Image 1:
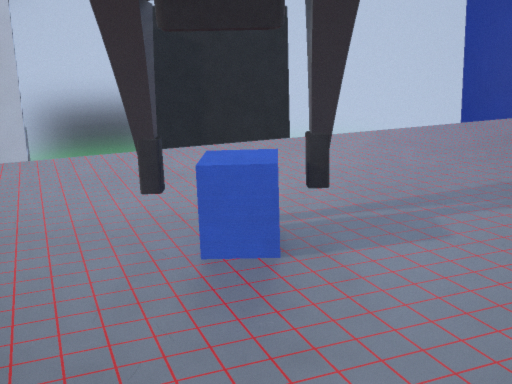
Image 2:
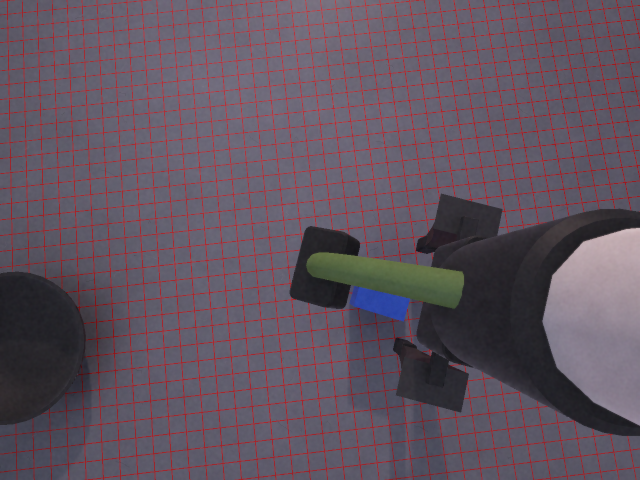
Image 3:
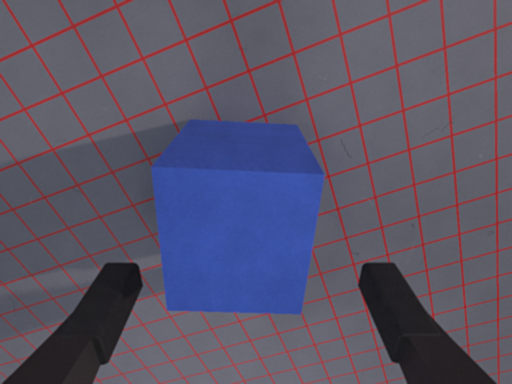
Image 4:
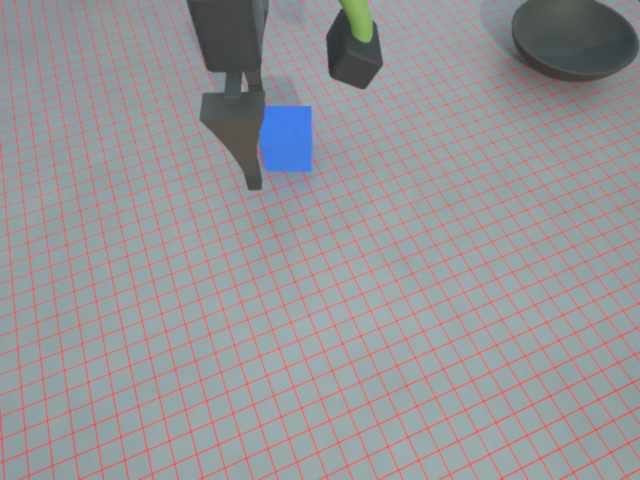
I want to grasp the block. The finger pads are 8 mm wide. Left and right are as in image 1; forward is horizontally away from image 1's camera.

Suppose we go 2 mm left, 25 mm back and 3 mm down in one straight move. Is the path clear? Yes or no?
Yes
